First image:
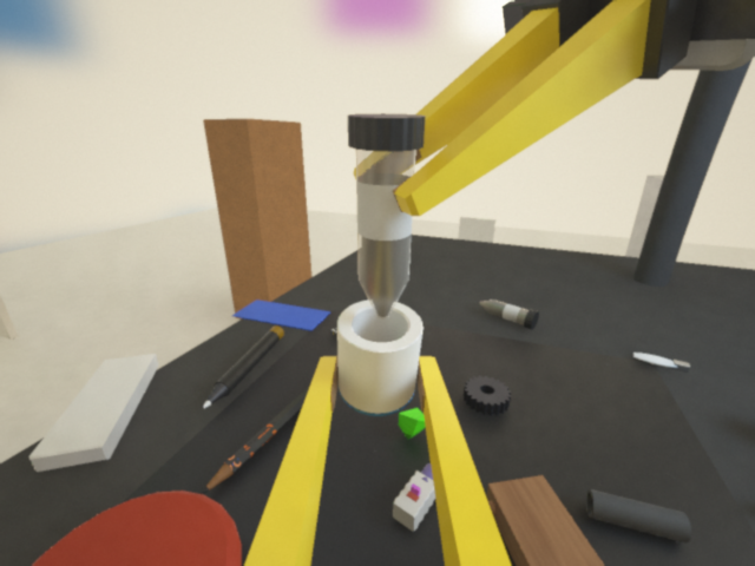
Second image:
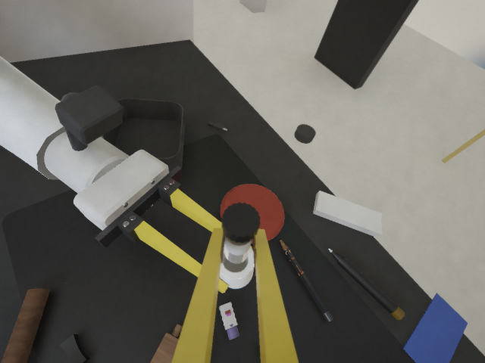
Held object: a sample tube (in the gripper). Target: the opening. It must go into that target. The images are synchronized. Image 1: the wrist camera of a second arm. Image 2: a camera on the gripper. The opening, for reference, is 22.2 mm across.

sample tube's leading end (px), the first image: (382, 316)
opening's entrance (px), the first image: (380, 322)
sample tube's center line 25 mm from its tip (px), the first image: (383, 256)
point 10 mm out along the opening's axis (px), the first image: (381, 301)
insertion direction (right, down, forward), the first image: [-0.04, 0.86, 0.51]
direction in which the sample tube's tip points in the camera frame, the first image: [-0.01, 0.88, 0.47]
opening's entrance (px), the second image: (235, 258)
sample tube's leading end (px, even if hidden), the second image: (235, 258)
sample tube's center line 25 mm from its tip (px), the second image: (237, 247)
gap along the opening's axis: 2.8 mm
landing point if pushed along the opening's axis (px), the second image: (235, 259)
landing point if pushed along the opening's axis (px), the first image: (382, 321)
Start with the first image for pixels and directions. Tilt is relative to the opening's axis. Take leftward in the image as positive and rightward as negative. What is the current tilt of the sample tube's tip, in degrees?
-2°
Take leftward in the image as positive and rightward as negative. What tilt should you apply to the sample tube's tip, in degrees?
2°
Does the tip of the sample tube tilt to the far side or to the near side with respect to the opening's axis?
near side
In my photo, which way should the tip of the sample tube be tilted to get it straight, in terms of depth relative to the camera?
Away from the camera
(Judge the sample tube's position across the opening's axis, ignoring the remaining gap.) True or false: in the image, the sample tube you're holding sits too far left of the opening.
False
